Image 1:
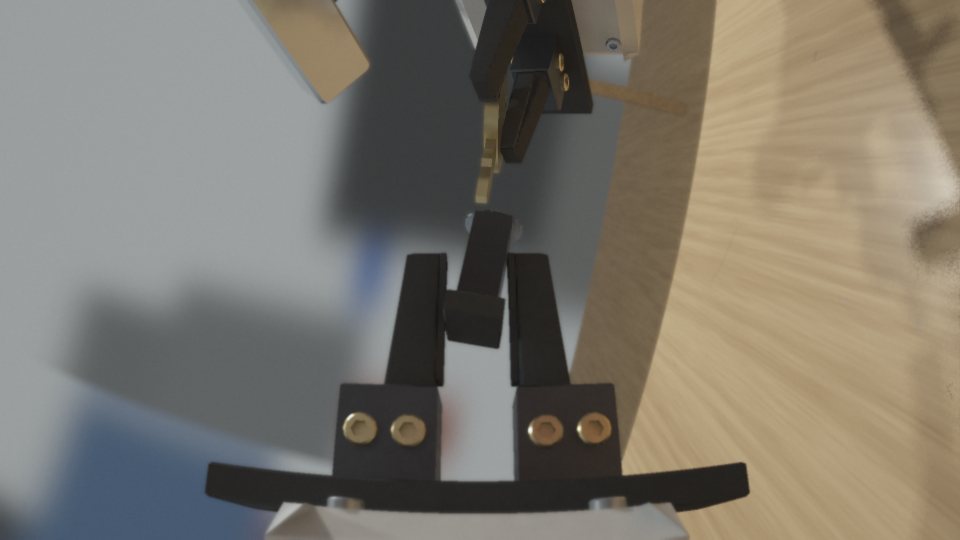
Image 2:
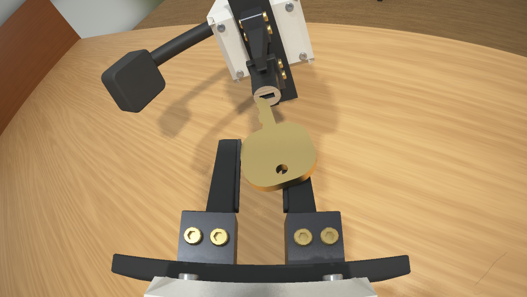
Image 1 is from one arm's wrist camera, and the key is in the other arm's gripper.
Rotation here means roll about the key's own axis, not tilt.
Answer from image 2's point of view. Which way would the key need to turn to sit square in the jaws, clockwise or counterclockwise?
Clockwise

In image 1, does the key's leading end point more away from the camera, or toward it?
Toward

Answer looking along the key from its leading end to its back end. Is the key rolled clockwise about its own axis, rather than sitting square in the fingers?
Yes

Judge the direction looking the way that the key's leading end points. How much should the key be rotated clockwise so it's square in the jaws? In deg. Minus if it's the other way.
14.8
